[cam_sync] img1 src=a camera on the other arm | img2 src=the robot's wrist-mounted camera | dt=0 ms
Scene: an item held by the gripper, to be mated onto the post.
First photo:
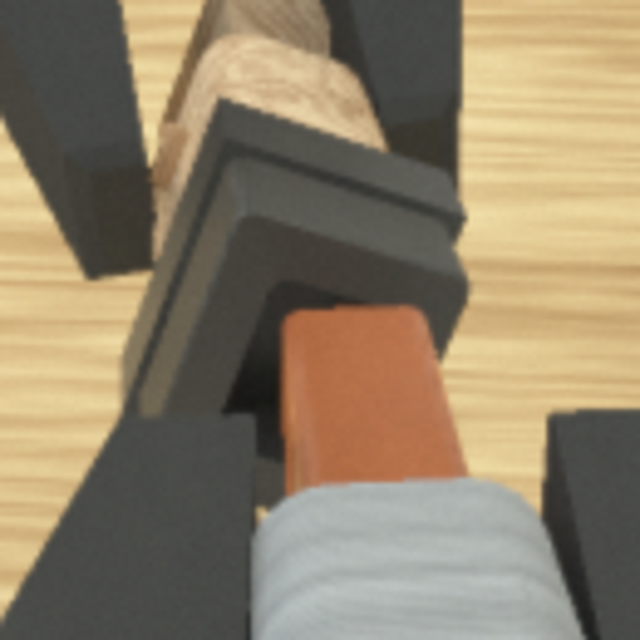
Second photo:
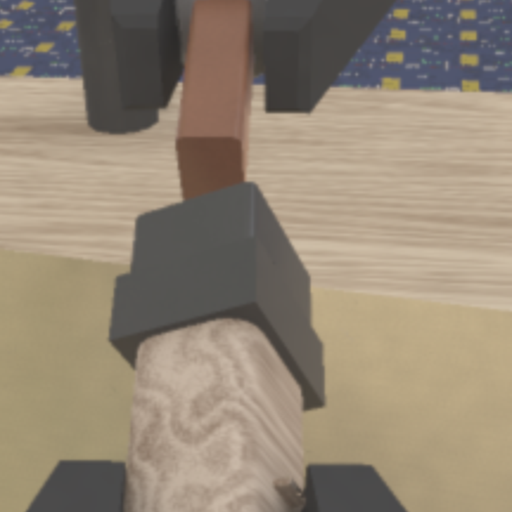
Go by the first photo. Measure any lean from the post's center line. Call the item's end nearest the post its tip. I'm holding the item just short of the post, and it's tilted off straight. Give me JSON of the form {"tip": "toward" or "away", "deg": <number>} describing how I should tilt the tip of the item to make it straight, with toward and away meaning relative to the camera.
{"tip": "toward", "deg": 2}

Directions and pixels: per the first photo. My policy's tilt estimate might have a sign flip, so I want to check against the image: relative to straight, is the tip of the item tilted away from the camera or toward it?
The tip is tilted away from the camera.

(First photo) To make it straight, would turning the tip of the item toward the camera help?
Yes

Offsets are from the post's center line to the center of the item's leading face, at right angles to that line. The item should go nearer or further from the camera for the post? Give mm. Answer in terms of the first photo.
Nearer, 2.8 mm.

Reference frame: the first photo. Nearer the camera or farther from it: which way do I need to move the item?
Nearer the camera.

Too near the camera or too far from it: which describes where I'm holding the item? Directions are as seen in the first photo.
Too far from it.

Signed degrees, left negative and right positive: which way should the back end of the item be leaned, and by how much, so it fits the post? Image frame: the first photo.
+2°

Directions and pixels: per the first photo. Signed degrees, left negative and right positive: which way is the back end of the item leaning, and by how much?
-2°

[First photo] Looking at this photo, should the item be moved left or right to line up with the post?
It should be moved right.

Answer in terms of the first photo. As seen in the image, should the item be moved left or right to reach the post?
Right
